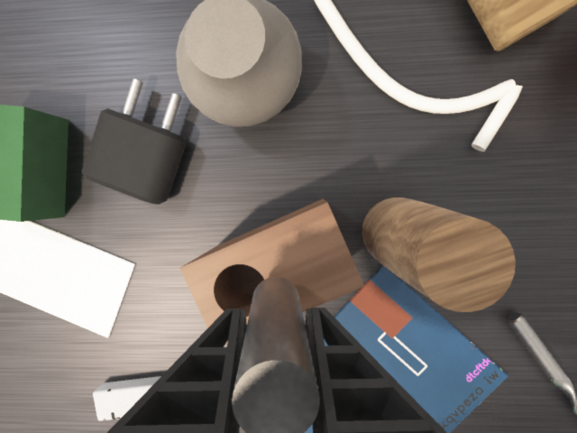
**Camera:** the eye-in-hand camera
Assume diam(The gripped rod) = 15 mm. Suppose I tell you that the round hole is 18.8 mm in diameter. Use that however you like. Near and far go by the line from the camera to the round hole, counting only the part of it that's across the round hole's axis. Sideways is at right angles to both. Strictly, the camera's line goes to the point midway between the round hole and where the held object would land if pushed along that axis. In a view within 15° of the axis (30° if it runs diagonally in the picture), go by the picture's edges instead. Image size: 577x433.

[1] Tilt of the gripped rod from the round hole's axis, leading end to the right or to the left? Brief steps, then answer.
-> Leading end at (276, 299)
50 mm back along its center line: (276, 388)
If it were straight, that would be at (248, 383)
The difference has a component of 26.7 px to the right
At about 5.5 px/mm, that's 26.7 / 5.5 = 4.9 mm
Its rear end leans asin(4.9 / 50) = 6° that way, so its leading end points to the left
Answer: left
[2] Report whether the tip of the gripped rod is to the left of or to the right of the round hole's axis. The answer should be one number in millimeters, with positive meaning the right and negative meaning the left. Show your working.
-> Leading end at (276, 299), round hole at (240, 290)
Gap along the axis ≈ 7.9 mm
Pushed straight in, it lands at (278, 292)
Its miss has a component of 34.5 px to the right
Scale that way ≈ 2.9 px/mm
Offset = 34.5 / 2.9 = 11.9 mm
Answer: 11.9
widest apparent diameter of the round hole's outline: 54 px
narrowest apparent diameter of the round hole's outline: 52 px
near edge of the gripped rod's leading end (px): (286, 279)
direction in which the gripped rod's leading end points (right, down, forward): [-0.03, -0.09, 1.00]
